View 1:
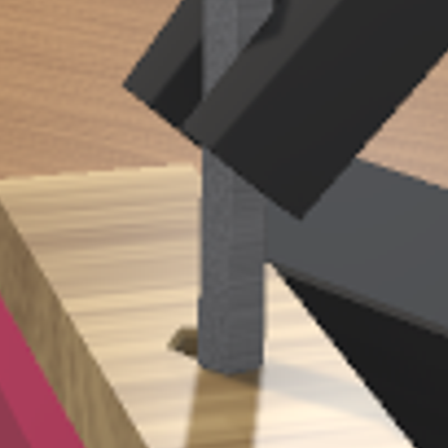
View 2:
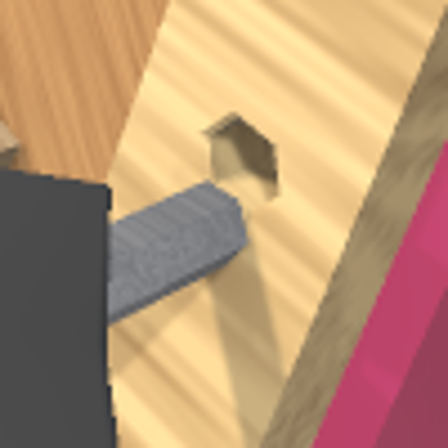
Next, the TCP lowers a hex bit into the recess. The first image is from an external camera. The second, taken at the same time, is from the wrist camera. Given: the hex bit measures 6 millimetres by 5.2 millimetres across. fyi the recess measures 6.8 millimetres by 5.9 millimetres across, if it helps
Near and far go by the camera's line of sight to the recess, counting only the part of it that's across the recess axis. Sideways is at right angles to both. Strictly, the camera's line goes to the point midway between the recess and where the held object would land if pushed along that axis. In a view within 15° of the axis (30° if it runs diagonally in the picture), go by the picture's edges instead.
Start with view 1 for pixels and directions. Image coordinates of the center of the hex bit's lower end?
(230, 362)
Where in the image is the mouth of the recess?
(213, 342)
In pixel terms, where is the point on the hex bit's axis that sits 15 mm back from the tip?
(235, 187)
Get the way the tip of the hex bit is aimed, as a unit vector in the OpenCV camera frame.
[-0.05, 0.96, 0.29]
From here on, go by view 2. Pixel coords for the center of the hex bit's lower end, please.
(219, 221)
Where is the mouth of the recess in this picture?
(238, 167)
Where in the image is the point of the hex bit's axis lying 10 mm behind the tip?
(124, 267)
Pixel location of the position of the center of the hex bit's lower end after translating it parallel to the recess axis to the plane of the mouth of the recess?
(220, 220)
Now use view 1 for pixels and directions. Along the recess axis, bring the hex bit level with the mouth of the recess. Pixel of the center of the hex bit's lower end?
(230, 364)
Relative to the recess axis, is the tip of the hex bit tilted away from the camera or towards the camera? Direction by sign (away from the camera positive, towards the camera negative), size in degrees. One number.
0
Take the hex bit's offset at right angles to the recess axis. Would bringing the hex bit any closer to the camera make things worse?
Yes
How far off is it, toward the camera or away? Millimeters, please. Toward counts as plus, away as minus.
+4 mm
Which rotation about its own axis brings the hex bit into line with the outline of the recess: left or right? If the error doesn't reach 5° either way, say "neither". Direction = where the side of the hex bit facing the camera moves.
Left
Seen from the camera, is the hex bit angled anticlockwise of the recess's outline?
Yes
